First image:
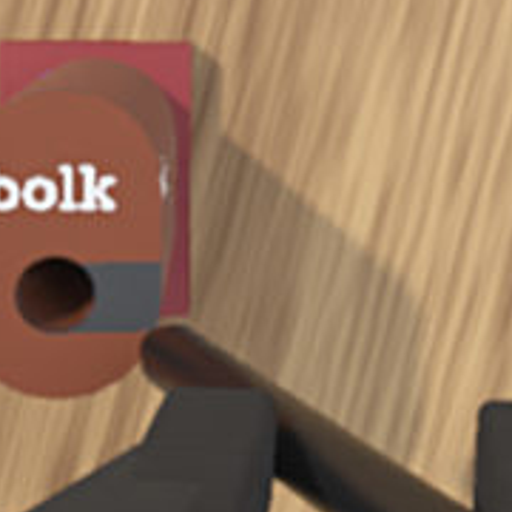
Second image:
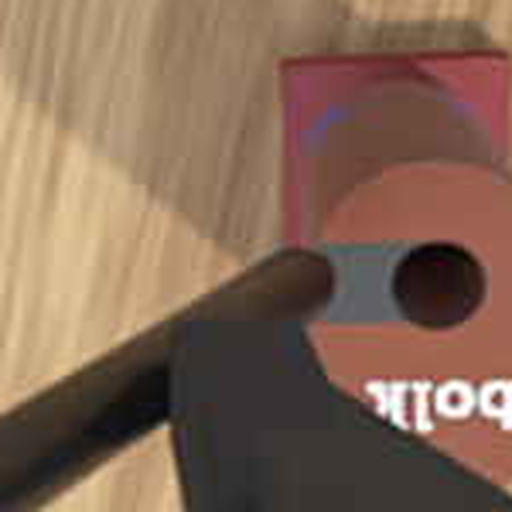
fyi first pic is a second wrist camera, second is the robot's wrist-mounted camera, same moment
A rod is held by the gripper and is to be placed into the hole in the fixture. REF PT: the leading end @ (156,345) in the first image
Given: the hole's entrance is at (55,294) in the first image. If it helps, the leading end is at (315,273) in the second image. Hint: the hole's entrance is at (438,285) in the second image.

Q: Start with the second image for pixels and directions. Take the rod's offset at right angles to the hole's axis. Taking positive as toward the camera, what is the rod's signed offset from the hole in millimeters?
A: +5.6 mm
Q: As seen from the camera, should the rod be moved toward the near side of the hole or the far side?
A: far
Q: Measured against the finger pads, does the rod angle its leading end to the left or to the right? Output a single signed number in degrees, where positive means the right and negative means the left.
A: 31.4
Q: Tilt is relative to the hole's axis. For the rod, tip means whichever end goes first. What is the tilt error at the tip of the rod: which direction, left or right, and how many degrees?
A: Right, 23.7°
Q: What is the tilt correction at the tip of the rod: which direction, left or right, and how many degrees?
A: Left, 23.7°
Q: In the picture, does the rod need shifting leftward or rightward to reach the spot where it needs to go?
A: It needs shifting rightward.
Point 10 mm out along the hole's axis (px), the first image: (41,322)
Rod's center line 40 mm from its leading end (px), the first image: (369,496)
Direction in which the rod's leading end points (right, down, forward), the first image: [-0.55, -0.10, 0.83]
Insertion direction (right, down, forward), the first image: [-0.15, -0.08, 0.98]
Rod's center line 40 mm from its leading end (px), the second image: (54,439)
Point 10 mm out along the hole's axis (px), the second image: (452,324)
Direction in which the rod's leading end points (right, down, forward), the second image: [0.54, -0.27, 0.80]
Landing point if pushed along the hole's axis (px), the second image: (312,249)
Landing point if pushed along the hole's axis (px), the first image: (160,326)
